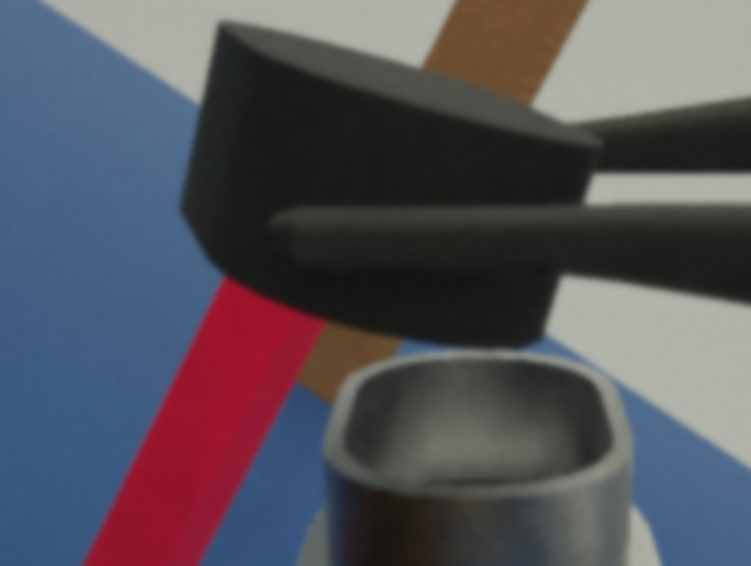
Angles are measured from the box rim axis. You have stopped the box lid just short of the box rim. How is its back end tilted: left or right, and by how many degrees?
Right, 16°

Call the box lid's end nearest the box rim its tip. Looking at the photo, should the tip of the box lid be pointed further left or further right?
It should be pointed further right.

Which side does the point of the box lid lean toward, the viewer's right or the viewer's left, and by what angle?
The viewer's left, 16°

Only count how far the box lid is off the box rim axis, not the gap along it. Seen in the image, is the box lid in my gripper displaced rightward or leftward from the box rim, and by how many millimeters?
Leftward, 11.4 mm

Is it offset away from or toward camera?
Away
